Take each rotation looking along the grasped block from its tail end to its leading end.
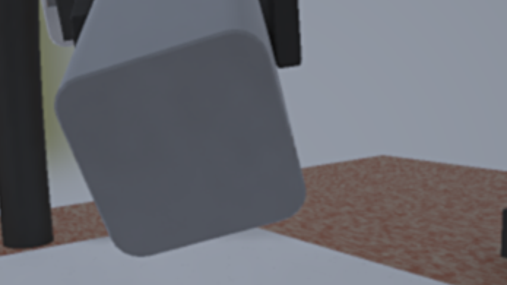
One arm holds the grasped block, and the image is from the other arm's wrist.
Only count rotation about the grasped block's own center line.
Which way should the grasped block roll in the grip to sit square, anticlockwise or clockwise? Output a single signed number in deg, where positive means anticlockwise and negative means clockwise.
11.0
